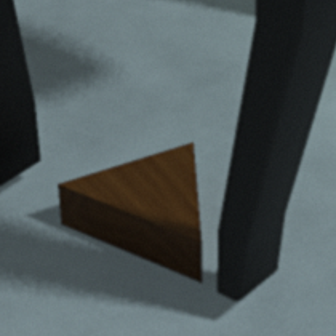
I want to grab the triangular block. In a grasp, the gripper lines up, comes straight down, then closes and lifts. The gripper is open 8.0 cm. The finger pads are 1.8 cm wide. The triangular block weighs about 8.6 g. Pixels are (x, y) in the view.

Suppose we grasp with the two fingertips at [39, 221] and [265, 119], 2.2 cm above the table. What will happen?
A finger catches its edge, and pushes it aside.
